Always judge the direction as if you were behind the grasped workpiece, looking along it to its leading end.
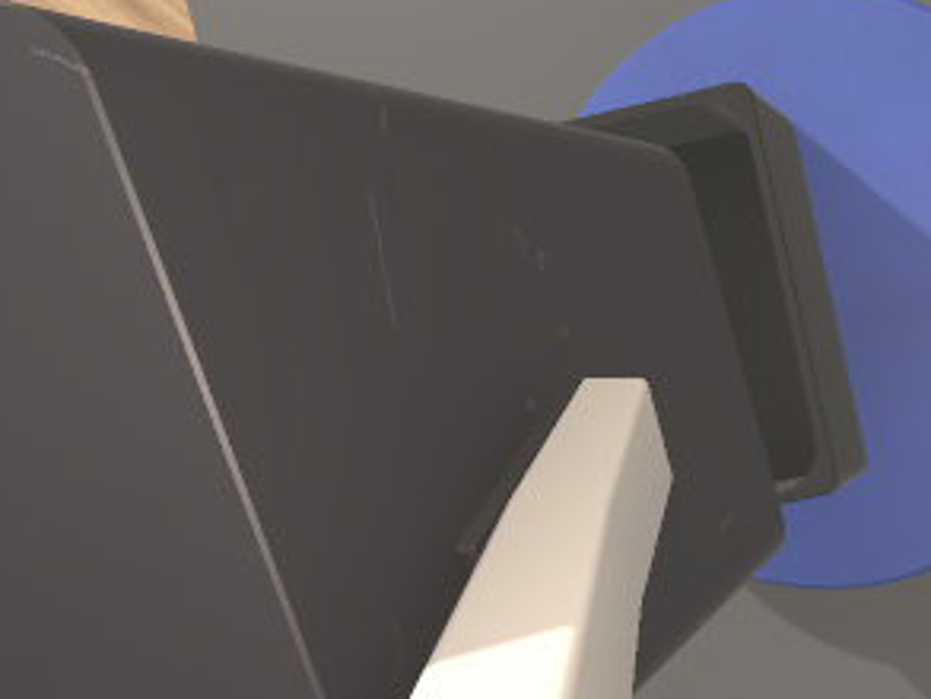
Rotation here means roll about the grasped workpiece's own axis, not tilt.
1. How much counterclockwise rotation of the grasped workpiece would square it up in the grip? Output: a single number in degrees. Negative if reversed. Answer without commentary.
-13

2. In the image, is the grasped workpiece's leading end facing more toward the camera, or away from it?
Away
